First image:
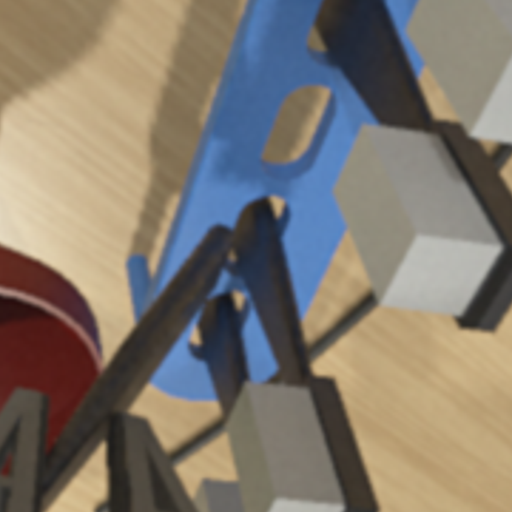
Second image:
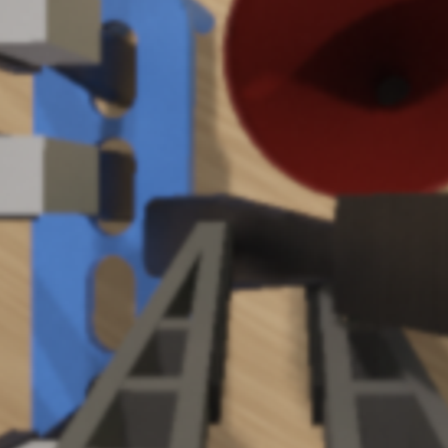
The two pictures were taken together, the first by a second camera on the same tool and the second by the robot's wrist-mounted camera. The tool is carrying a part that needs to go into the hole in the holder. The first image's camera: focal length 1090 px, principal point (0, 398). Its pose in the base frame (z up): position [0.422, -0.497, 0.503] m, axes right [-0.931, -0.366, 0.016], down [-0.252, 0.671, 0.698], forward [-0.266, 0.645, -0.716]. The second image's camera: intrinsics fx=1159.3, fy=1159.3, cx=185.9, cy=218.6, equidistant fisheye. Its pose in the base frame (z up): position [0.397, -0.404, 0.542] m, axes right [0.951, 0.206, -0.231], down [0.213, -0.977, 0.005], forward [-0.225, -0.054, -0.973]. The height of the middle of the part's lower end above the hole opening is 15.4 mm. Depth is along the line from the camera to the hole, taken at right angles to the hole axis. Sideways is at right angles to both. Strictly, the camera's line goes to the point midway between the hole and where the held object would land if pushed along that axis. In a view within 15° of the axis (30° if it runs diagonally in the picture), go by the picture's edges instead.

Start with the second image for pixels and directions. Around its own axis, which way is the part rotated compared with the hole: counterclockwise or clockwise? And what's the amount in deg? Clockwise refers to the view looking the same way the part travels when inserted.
Clockwise, 1°

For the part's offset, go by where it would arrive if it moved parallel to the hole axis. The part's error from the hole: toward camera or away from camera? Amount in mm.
Toward camera, 13 mm.

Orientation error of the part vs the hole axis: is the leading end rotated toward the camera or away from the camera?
Away

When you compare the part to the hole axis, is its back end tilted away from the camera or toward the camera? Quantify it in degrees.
Toward, 29°

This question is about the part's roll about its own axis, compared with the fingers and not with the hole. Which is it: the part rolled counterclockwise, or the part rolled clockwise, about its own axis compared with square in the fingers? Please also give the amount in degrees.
Clockwise, 1°
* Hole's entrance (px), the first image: (298, 134)
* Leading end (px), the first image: (221, 246)
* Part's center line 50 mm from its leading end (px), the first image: (82, 436)
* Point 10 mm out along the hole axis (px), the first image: (312, 169)
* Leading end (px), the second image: (150, 236)
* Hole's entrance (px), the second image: (110, 304)
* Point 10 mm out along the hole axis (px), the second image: (91, 309)
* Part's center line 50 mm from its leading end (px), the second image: (262, 246)
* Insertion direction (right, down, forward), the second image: [0.23, -0.01, 0.97]
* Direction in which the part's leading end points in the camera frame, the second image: [-0.28, -0.01, 0.96]
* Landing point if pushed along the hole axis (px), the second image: (174, 234)
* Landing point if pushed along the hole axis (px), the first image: (206, 189)

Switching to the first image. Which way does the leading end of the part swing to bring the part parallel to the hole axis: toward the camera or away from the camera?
Toward
